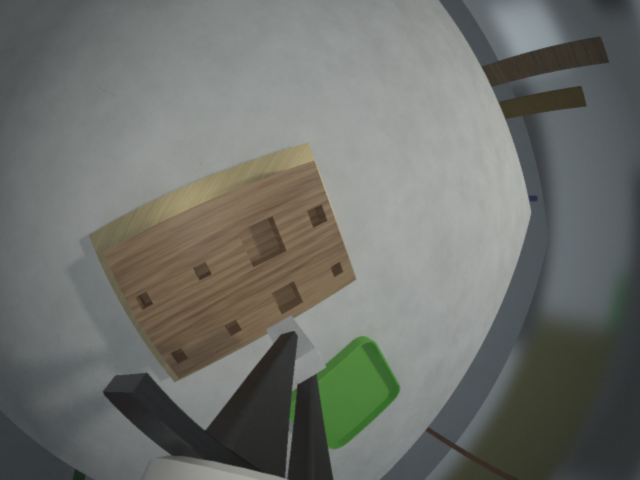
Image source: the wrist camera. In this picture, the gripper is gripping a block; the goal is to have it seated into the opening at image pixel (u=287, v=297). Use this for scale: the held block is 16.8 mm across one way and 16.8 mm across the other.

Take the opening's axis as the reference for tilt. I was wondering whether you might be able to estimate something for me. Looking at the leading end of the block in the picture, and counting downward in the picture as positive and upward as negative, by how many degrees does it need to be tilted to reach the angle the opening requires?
+10°
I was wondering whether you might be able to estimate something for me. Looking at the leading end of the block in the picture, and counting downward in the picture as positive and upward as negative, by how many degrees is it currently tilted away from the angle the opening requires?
-10°
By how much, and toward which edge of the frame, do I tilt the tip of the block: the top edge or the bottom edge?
10° toward the bottom edge
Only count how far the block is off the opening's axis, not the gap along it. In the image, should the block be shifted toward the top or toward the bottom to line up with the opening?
Toward the top
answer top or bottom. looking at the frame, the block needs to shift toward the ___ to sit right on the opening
top
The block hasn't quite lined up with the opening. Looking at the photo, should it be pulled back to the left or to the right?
It should be pulled back to the right.
